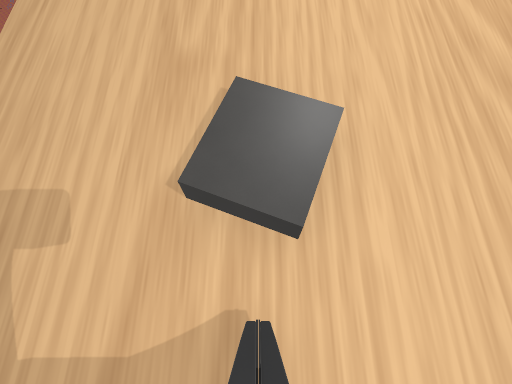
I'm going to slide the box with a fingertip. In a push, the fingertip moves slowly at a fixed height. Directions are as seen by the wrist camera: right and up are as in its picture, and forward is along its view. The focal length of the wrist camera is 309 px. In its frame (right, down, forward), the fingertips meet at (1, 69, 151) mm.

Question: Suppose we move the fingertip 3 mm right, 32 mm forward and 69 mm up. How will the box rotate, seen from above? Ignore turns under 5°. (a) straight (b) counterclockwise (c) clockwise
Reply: a
